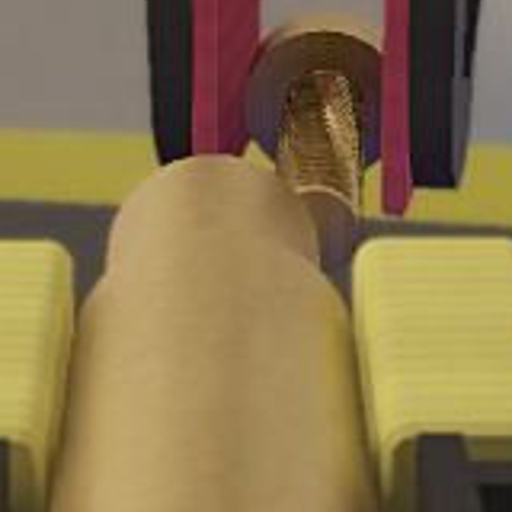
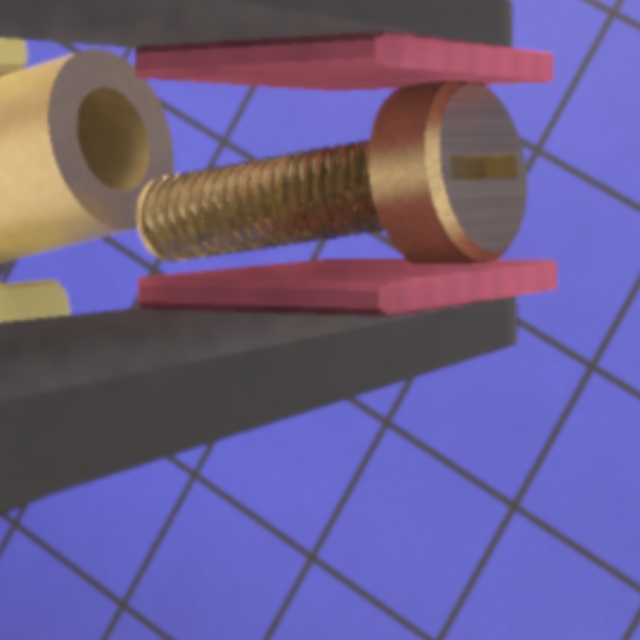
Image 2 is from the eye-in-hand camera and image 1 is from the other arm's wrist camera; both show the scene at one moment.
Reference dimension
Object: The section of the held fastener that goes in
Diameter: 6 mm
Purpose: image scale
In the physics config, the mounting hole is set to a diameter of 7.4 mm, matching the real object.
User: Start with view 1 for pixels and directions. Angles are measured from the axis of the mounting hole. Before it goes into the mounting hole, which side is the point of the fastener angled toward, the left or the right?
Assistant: It's angled toward the left.
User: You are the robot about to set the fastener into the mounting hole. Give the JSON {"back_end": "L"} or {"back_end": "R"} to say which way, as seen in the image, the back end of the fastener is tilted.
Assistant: {"back_end": "R"}
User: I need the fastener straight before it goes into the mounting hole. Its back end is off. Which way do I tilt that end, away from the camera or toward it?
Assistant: Away from the camera.
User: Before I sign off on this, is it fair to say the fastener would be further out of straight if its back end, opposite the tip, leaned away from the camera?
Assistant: No
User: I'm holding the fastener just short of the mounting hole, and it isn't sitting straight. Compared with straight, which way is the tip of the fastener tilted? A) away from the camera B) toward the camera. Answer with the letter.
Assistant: A
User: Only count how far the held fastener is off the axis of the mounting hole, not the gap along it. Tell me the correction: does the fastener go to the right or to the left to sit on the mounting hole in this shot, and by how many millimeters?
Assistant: To the left, 6.3 millimeters
